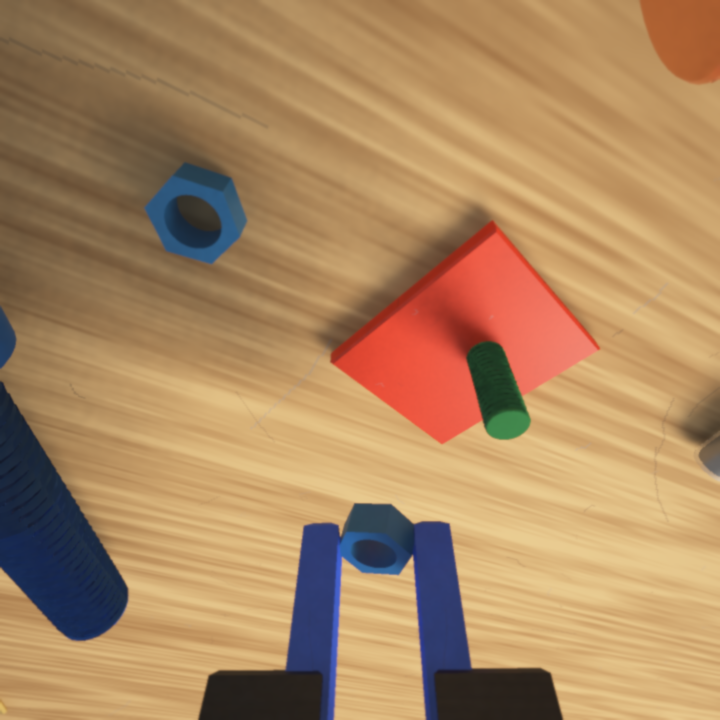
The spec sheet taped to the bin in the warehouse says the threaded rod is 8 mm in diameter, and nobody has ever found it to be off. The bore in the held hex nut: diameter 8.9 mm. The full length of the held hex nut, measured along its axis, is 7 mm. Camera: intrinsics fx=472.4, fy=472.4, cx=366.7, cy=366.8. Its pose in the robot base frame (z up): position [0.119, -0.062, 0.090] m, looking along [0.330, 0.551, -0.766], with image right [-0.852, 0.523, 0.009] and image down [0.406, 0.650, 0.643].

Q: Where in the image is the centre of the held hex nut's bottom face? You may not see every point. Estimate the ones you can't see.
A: [379, 523]

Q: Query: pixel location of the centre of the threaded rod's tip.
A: [508, 426]

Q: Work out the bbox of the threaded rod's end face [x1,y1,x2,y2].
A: [485, 410, 530, 440]

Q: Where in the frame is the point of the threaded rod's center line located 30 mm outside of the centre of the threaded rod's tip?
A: [566, 605]

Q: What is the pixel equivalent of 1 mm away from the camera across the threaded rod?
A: 3.9

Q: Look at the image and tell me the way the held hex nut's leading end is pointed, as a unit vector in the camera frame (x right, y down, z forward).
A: [0.20, -0.58, 0.79]

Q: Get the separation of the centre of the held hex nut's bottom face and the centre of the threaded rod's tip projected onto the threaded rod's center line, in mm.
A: 3.8

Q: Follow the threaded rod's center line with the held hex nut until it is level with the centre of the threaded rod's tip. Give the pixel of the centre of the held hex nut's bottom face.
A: [379, 507]

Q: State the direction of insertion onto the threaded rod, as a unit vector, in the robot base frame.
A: [0.00, 0.00, -1.00]

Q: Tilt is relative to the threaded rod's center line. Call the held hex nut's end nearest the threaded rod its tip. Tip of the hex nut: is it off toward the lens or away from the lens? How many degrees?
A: Away from the lens, 6.3°

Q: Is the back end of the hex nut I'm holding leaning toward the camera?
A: Yes.

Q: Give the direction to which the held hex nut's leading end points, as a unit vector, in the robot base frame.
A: [-0.14, 0.17, -0.98]

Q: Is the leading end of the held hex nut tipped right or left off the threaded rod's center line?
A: right

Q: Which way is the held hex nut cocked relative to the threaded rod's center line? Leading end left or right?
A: right

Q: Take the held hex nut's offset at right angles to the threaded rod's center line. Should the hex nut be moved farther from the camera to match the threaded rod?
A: No

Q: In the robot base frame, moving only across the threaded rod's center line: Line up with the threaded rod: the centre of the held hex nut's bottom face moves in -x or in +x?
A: -x

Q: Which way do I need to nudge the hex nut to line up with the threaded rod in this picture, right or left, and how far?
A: Right, 25.9 mm

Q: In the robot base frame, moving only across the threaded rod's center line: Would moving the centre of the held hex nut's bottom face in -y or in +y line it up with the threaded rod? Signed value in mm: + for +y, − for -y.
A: -9.0
